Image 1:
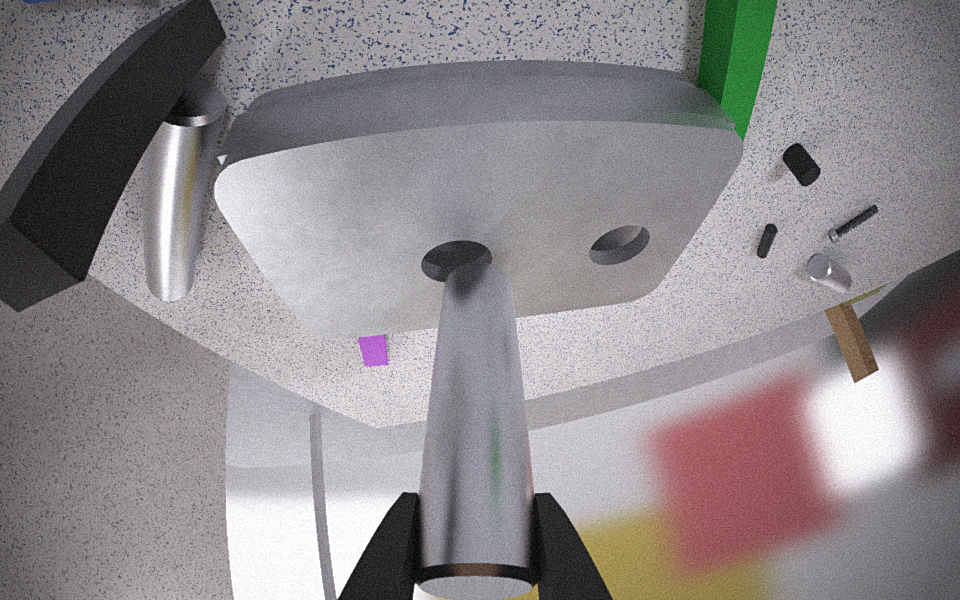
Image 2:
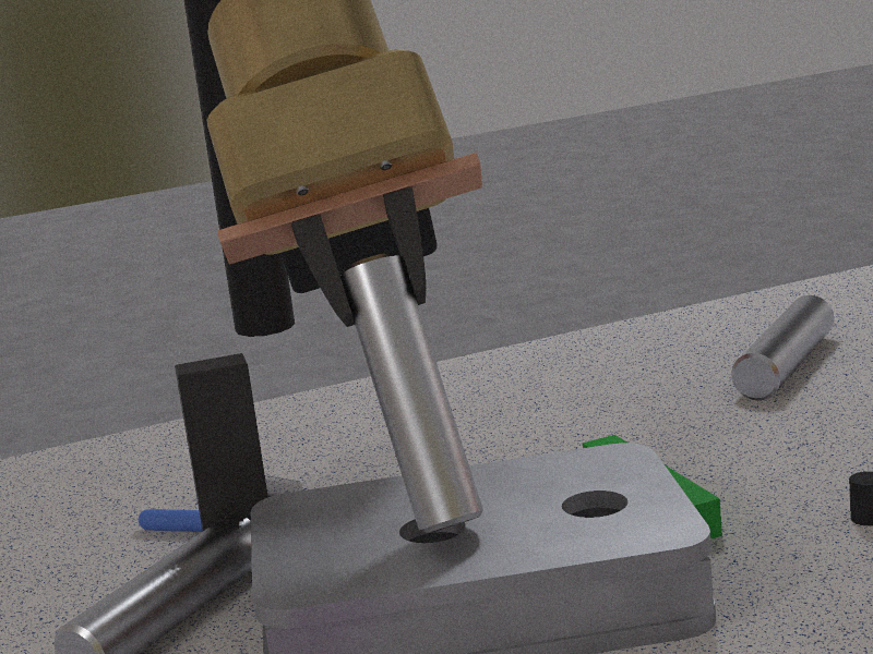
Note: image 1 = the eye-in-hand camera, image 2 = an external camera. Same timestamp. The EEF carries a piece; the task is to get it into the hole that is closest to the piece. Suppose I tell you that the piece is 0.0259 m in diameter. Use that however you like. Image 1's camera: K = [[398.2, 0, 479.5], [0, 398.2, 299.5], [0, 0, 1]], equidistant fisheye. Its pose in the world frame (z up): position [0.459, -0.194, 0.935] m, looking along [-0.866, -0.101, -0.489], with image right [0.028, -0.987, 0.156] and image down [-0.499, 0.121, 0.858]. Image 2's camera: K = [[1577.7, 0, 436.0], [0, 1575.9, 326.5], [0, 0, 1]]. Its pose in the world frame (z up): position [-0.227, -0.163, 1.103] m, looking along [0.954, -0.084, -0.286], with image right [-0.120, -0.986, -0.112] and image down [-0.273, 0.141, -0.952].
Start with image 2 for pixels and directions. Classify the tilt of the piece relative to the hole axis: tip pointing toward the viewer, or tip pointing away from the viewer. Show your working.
If it were straight, the piece would be seen about 66° from end-on
It's seen about 91° from end-on
Its back end leans 91 - 66 = 25° away from the viewer, so its tip points toward the viewer
Answer: Toward
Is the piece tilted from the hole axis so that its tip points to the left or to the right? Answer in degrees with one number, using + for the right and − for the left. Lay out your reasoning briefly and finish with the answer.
Tip at [452, 525]
50 mm back along its center line: [413, 401]
If it were straight, that would be at [438, 403]
The difference has a component of 24.2 px to the left
At about 2.62 px/mm, that's 24.2 / 2.62 = 9.2 mm
Its back end leans asin(9.2 / 50) = 11° that way, so its tip points to the right
Answer: +11
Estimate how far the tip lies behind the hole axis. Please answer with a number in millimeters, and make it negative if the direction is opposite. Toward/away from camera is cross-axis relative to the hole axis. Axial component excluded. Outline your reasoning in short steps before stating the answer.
Image 2: tip at [452, 525], hole at [432, 528]
Image 1: tip at [477, 289], hole at [456, 263]
Let g be the gap along the axis, d the offset away from image 2's camera, and s the offset to the right in image 2
s ≈ 8.0 mm
In image 2 it looks 0.3 mm out along the axis: 0.91 g + 0.4 d = 0.3
In image 1 it looks 11.1 mm out along the axis: 0.82 g - 0.57 d + 0.08 s = 11.1
Solving: g = 5.1 mm, d = -11.0 mm
Answer: -11.0
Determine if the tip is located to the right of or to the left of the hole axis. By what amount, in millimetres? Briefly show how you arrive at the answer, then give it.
Tip at [452, 525], hole at [432, 528]
Gap along the axis ≈ 5.2 mm
Pushed straight in, it lands at [454, 537]
Its miss has a component of 20.7 px to the right
Scale that way ≈ 2.58 px/mm
Offset = 20.7 / 2.58 = 8.0 mm
Answer: 8.0 mm right
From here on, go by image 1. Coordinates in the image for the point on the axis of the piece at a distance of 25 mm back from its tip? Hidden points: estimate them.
[477, 330]
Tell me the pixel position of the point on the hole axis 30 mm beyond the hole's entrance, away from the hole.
[468, 337]
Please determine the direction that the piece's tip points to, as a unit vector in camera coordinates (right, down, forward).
[0.00, -0.57, 0.82]
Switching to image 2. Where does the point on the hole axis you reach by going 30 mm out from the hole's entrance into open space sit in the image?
[423, 457]
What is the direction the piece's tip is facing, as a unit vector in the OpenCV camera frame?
[0.30, 0.94, -0.15]
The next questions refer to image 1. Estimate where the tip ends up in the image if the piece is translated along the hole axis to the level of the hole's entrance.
[475, 277]
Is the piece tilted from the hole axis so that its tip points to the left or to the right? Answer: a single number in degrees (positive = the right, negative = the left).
+6
